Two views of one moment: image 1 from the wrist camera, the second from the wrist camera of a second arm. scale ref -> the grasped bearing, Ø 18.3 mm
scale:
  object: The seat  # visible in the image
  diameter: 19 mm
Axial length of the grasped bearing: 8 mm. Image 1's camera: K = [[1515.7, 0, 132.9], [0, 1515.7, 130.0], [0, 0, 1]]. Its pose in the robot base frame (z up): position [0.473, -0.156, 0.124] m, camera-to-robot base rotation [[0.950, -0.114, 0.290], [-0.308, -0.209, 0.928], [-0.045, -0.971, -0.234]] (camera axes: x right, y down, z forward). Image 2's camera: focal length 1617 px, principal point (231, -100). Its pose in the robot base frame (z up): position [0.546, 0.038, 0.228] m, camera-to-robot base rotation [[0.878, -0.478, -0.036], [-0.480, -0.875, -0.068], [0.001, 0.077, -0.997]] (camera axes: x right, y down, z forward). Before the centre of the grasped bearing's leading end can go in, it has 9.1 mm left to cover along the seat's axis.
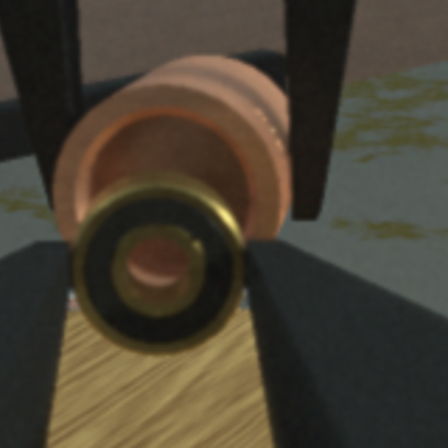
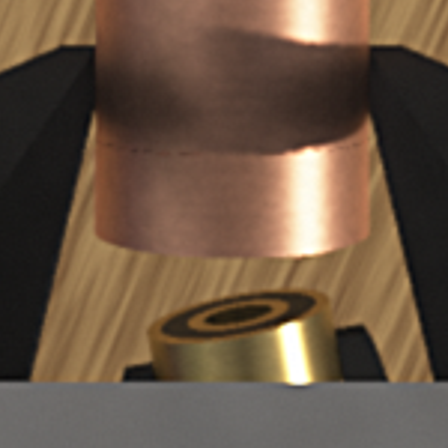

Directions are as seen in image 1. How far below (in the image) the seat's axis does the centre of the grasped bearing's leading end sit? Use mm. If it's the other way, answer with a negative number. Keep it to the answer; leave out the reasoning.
4
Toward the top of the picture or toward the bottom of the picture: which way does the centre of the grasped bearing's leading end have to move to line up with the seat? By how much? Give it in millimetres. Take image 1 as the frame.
up, 4 mm
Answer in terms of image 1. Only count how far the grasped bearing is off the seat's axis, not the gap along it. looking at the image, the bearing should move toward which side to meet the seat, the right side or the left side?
the left side
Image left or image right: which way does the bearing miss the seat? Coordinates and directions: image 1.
Image right
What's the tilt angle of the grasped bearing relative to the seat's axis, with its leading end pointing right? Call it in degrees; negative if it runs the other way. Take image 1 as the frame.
-10
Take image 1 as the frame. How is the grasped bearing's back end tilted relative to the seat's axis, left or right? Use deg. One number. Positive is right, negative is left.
10
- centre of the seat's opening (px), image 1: (165, 199)
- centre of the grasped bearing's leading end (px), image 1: (158, 254)
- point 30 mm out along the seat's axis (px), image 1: (112, 260)
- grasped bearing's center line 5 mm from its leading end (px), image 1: (158, 264)
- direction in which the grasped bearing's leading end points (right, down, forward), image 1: [0.01, -0.14, 0.99]
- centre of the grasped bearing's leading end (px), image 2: (238, 314)
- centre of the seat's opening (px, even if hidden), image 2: (231, 230)
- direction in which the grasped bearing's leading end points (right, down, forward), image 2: [-0.17, -0.98, 0.02]
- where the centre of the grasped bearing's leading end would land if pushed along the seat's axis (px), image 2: (238, 221)
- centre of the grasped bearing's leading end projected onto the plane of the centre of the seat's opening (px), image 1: (172, 235)
